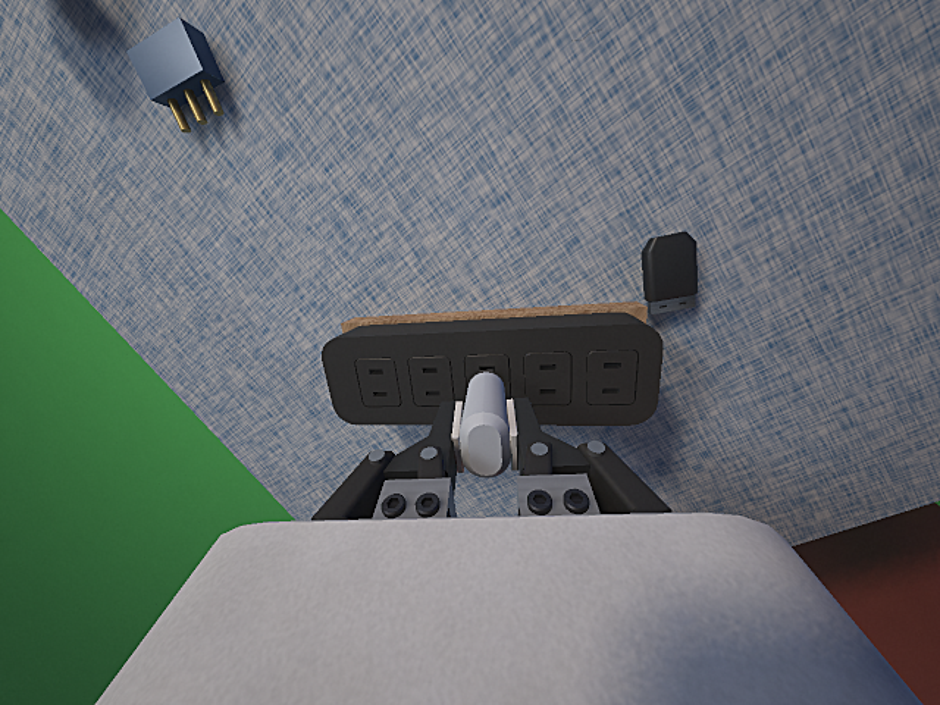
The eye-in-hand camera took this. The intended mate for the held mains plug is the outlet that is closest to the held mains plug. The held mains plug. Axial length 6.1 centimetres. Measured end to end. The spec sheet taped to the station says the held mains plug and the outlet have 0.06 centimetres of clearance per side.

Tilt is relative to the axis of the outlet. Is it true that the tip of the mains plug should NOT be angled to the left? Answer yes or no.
yes
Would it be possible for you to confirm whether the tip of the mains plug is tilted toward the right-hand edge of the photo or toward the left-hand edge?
It is tilted toward the left-hand edge.
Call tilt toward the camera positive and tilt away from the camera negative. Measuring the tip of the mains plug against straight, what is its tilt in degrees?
-5°
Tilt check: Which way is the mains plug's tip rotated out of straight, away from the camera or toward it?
The tip is rotated 5° away from the camera.
